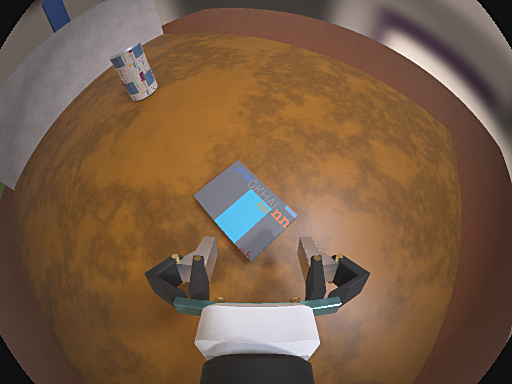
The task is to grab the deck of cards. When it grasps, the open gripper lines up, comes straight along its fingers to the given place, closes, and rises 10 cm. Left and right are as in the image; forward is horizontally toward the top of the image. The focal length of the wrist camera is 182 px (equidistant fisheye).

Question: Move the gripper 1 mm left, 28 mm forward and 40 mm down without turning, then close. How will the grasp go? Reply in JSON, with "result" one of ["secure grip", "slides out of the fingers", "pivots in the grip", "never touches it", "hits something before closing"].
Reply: {"result": "hits something before closing"}
